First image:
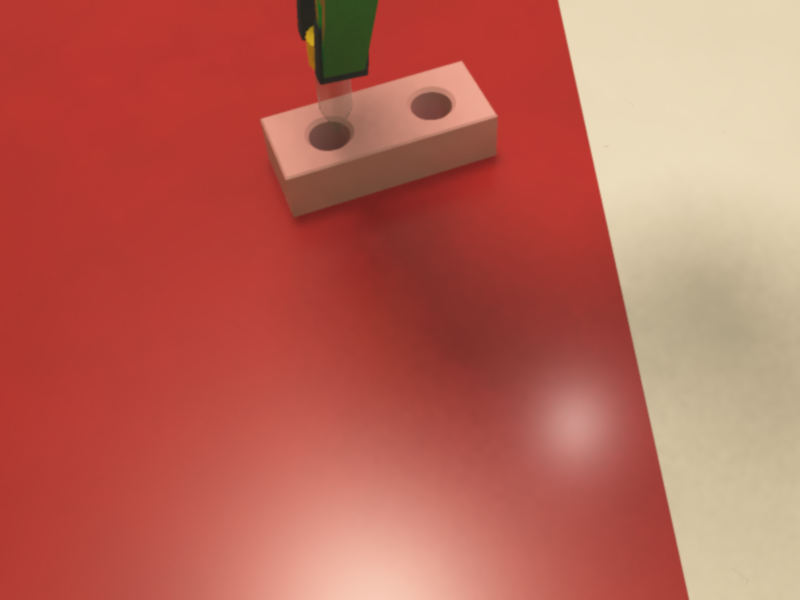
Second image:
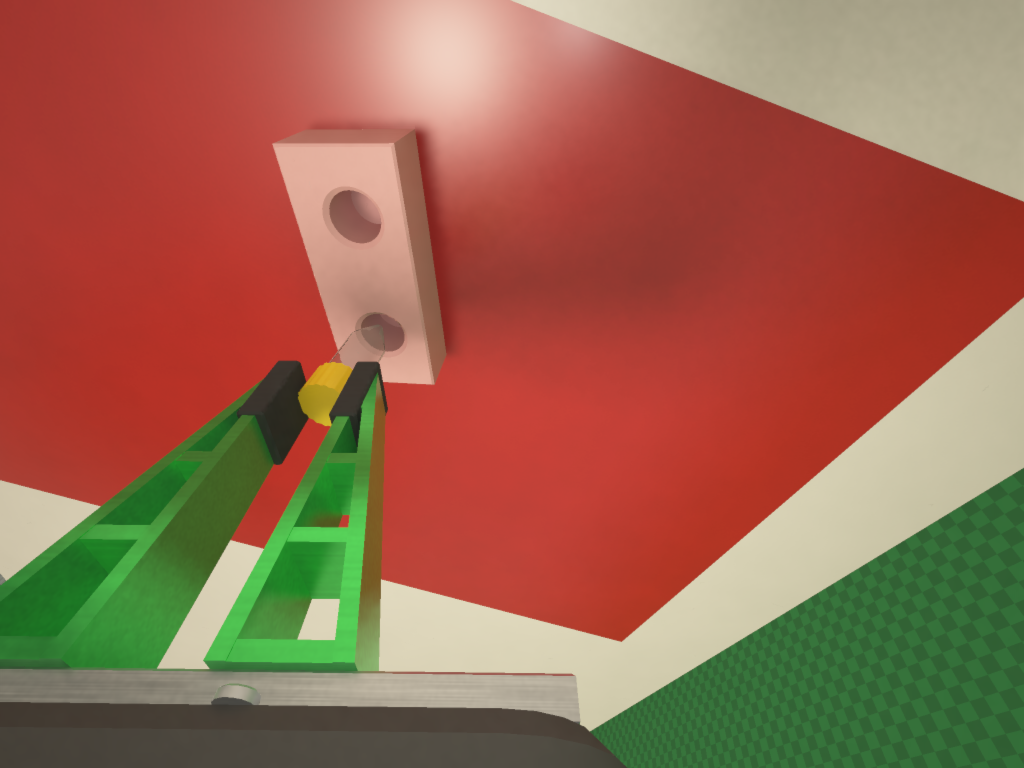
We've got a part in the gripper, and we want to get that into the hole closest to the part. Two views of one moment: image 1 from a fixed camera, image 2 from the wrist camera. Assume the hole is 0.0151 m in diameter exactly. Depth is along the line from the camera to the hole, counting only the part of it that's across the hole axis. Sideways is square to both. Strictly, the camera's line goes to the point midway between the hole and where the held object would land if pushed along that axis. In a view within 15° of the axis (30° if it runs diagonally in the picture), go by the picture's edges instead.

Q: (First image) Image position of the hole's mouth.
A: (329, 133)
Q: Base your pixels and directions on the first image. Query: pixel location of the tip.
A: (338, 128)
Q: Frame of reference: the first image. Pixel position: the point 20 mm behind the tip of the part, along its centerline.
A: (333, 84)
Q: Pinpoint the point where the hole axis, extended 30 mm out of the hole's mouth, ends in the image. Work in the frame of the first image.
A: (319, 66)
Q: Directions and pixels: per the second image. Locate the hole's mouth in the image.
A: (381, 335)
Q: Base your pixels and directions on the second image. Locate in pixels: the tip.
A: (378, 328)
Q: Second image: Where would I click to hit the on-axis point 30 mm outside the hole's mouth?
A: (346, 392)
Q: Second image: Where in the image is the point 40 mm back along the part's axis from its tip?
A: (325, 406)
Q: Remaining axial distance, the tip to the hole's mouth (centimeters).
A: 0.11 cm
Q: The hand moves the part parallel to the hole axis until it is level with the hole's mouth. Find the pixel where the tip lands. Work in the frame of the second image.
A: (379, 326)
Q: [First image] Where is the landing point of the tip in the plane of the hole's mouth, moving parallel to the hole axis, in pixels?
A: (338, 130)
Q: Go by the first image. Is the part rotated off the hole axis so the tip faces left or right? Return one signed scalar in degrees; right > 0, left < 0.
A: -1
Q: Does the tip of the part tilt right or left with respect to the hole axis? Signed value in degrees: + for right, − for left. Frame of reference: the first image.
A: -1
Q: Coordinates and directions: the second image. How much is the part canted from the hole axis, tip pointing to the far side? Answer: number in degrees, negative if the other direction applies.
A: +1
